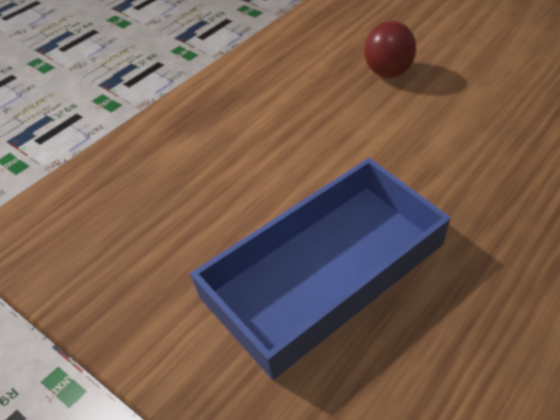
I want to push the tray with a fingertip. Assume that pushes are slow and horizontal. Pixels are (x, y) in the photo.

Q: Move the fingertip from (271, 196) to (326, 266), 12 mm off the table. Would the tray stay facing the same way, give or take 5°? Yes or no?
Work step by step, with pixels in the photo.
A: In the photo, it goes mostly down.
The center of mass is at (325, 262).
The push's line passes through the center of mass.
Pushing down, through the center of mass, slides it with almost no turn.
Answer: Yes
